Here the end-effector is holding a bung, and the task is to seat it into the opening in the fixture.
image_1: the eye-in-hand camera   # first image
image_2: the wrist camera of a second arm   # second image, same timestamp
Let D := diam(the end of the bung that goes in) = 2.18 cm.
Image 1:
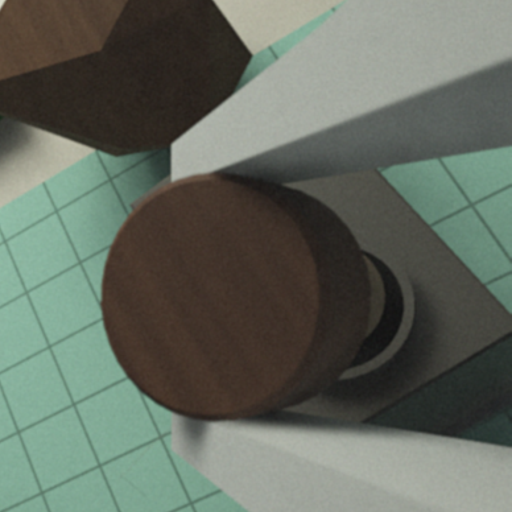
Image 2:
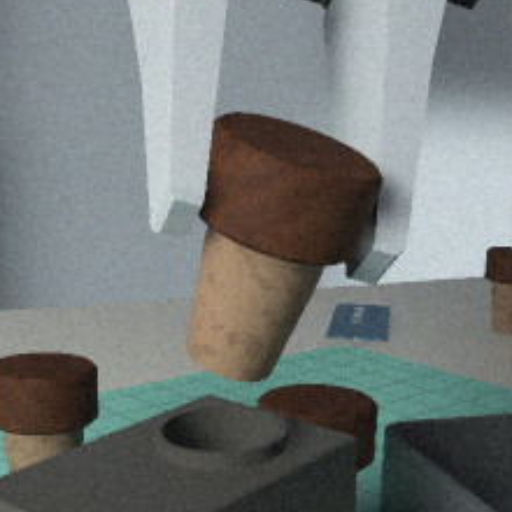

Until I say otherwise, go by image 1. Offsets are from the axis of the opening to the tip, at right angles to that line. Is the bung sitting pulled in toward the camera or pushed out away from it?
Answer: Pulled in toward the camera, 2.7 mm.
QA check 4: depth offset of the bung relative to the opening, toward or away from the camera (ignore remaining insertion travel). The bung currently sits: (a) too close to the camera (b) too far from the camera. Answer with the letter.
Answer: a
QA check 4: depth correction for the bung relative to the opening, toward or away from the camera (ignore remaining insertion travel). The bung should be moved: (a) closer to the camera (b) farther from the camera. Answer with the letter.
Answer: b
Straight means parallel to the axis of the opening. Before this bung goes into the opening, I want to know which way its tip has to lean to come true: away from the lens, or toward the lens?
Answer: Toward the lens
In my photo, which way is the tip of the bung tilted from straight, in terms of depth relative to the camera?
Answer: Away from the camera
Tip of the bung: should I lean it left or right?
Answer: Left.
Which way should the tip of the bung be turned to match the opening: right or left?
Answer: Left
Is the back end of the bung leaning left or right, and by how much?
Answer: Left, 18°
